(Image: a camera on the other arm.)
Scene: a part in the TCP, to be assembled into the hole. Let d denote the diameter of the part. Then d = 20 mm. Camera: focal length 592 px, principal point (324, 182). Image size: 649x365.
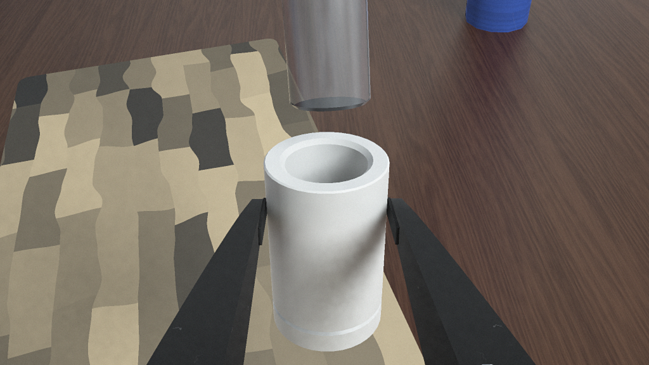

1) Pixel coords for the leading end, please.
(330, 103)

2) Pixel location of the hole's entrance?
(326, 159)

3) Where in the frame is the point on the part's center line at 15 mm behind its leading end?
(326, 41)

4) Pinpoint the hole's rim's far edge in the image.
(326, 140)

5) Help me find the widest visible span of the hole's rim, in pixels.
84

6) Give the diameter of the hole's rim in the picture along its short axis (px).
40

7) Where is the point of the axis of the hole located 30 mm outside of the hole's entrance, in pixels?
(325, 43)

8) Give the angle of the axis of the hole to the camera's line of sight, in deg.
61

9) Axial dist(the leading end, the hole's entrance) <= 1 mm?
No

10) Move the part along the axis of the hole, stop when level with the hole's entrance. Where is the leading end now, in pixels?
(330, 152)

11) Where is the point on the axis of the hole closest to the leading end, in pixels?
(326, 109)

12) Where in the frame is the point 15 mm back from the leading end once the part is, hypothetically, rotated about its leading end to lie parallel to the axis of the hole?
(330, 44)

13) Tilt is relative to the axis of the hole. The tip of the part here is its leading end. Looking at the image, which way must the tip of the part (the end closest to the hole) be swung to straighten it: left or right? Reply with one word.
left

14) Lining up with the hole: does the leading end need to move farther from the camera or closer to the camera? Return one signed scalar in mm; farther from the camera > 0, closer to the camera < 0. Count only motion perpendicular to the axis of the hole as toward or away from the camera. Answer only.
-3.4

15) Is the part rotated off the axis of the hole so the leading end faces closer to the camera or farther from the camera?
Closer

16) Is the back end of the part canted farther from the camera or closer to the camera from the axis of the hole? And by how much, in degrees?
12° farther
